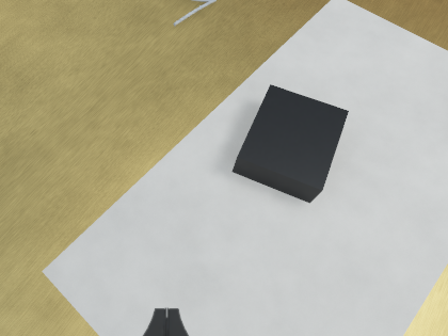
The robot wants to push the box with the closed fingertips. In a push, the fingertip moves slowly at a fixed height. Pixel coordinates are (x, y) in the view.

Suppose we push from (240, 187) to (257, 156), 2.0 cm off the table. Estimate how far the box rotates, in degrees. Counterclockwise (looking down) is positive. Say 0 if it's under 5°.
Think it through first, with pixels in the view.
In the view, it goes mostly up.
The center of mass is at (289, 141).
The push's line passes left of the center of mass.
Pushing up, left of the center of mass, turns it clockwise.
Answer: -6
